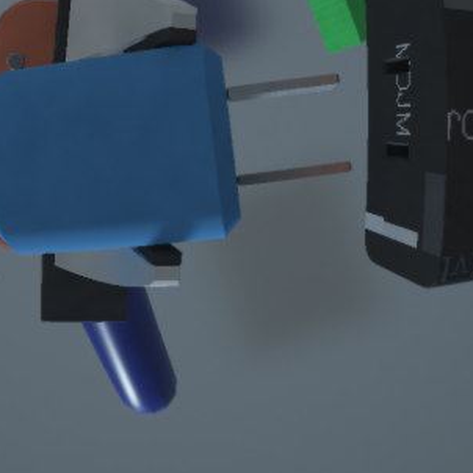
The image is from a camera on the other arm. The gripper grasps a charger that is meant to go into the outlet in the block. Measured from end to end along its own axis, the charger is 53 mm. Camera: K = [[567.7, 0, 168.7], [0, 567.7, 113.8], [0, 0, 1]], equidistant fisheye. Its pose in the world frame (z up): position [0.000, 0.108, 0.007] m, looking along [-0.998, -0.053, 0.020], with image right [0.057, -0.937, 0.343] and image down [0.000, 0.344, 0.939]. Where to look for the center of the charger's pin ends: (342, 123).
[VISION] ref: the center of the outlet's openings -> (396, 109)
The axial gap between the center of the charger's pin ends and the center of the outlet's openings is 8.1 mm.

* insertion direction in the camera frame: [0.99, 0.00, 0.15]
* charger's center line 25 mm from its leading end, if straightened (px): (175, 124)
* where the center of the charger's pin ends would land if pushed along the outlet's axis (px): (388, 123)

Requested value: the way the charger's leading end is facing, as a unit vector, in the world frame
[0.16, -0.96, 0.22]

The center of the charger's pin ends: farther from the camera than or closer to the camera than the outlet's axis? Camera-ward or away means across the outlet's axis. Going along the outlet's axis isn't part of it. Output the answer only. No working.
farther

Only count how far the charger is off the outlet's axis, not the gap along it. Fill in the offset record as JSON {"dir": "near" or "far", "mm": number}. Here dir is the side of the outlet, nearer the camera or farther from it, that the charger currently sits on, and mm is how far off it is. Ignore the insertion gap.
{"dir": "far", "mm": 2}

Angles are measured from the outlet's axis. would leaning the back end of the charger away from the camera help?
no

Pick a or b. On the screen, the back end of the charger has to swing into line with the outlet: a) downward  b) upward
b

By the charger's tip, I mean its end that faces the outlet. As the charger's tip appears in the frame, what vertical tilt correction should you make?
Tip tilted down

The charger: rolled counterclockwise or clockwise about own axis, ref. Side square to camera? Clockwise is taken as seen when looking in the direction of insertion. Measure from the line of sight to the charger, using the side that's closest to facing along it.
counterclockwise

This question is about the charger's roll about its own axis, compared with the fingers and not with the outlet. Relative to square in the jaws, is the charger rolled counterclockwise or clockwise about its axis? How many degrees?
4.2 degrees counterclockwise

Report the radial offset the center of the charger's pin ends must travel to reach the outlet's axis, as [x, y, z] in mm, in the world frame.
[2.3, -0.9, -2.0]

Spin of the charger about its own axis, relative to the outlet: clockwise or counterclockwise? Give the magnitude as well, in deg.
6.4 degrees counterclockwise

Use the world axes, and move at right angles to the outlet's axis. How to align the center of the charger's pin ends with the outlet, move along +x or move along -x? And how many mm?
2 mm +x
